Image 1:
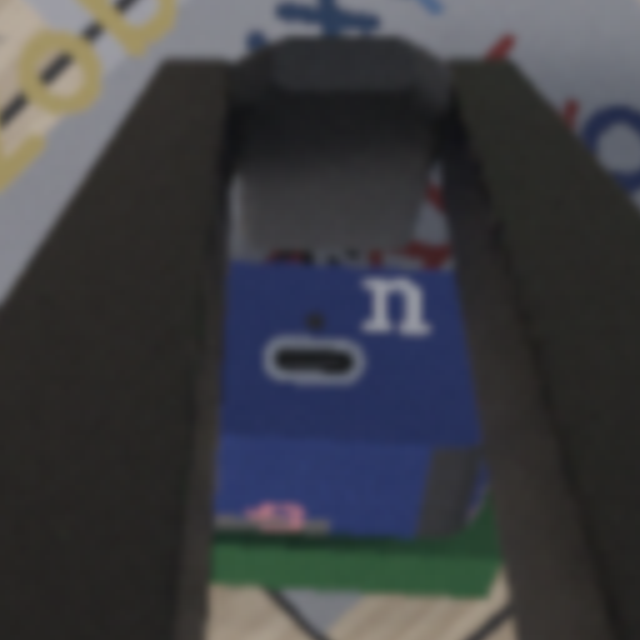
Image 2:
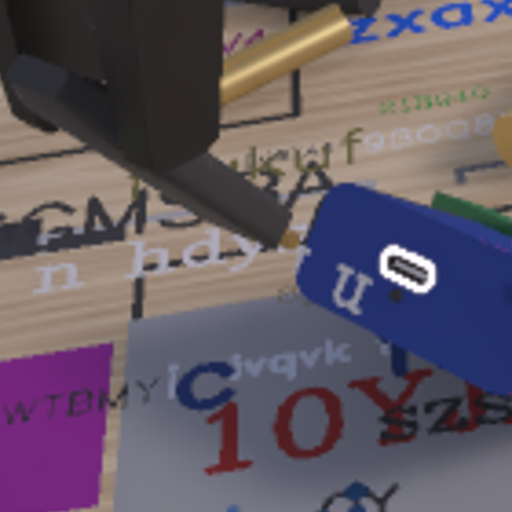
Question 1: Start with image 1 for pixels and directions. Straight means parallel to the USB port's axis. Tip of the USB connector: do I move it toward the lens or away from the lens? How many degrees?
Toward the lens, 13°
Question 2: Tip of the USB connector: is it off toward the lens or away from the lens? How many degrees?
Away from the lens, 13°
